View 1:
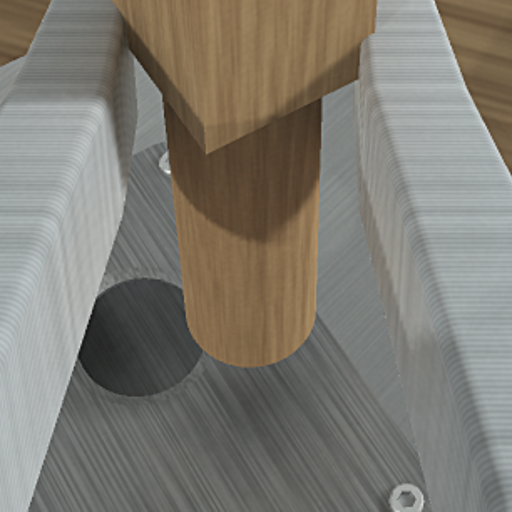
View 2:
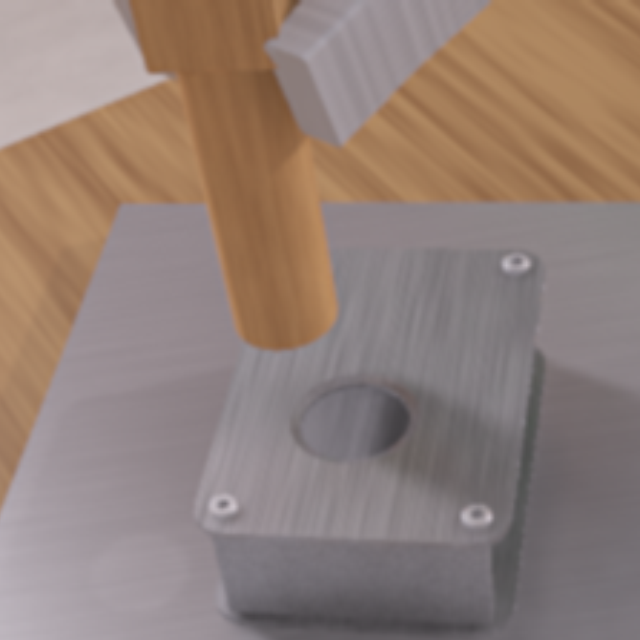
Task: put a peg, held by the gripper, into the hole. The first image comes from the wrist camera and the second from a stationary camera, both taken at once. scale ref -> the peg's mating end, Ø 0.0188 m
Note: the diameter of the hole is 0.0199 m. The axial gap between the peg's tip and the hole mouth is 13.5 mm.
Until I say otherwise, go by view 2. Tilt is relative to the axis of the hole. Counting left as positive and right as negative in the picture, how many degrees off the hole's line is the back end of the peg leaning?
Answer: 2°
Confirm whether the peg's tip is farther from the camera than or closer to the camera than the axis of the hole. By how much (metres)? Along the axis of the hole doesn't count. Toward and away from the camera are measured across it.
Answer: Farther, 0.0146 m
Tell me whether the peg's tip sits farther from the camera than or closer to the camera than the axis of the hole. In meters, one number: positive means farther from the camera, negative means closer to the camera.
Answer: +0.0146
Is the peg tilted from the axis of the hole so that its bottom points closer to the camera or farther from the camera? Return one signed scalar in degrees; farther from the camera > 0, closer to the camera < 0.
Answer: +2
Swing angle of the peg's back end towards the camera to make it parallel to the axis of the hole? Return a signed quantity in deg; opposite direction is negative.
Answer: -2
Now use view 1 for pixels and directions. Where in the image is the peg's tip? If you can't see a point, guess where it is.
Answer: [250, 308]
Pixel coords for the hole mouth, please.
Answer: [140, 333]
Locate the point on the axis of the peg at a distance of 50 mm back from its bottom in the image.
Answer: [242, 87]
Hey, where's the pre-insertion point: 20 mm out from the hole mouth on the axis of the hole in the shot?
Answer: [128, 267]
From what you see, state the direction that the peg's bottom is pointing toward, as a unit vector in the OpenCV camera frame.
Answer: [0.00, 0.67, 0.75]
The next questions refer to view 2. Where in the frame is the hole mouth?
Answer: [354, 417]
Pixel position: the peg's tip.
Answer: [286, 315]
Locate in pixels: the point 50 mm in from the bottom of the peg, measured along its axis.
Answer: [236, 67]
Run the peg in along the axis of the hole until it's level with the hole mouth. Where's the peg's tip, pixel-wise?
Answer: [295, 372]
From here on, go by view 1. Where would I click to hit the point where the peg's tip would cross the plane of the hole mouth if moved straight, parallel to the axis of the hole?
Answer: [252, 350]
